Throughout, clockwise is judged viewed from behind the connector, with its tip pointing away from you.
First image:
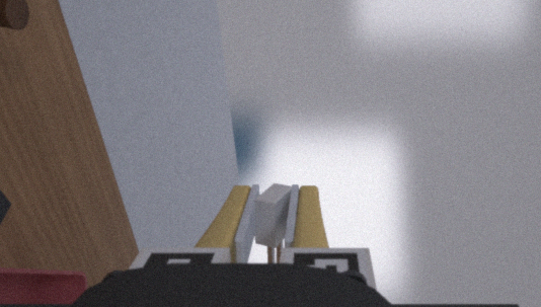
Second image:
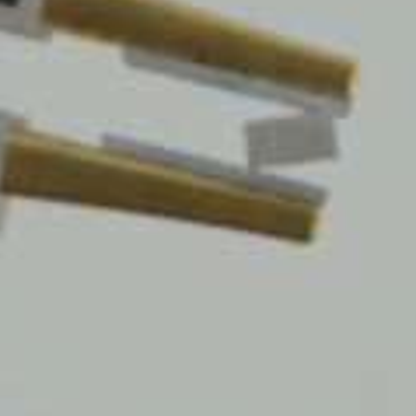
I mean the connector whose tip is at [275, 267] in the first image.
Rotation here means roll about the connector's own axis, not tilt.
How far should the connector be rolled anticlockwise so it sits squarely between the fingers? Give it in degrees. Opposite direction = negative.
22

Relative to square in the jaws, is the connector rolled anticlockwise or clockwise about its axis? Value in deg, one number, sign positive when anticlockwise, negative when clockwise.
-22
